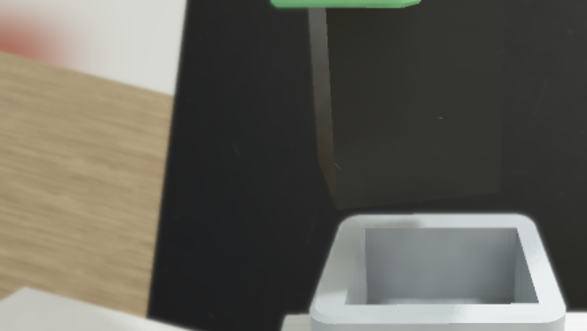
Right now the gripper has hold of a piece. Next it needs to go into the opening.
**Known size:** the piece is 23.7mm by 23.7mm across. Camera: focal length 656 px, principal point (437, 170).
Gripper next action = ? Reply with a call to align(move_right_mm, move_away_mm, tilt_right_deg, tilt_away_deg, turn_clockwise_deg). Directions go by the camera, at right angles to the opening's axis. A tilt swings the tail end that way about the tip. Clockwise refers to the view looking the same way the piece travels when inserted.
align(5.9, -4.0, 0, 0, 16)
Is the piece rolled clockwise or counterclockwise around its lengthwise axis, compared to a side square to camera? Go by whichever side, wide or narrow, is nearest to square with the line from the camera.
Counterclockwise
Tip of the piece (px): (402, 175)
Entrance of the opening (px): (441, 261)
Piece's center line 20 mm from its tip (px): (399, 47)
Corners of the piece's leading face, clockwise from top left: (318, 160), (452, 149), (500, 192), (337, 209)
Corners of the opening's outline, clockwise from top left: (364, 228), (516, 227), (539, 303), (344, 304)
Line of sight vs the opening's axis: 64°
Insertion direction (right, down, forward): [0.01, 0.95, 0.31]
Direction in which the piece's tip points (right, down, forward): [0.01, 0.95, 0.31]
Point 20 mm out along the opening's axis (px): (440, 139)
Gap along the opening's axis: 13.1 mm
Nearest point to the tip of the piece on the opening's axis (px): (440, 183)
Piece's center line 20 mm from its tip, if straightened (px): (399, 47)
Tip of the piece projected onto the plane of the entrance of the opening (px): (404, 251)
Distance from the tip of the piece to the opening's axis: 7.1 mm
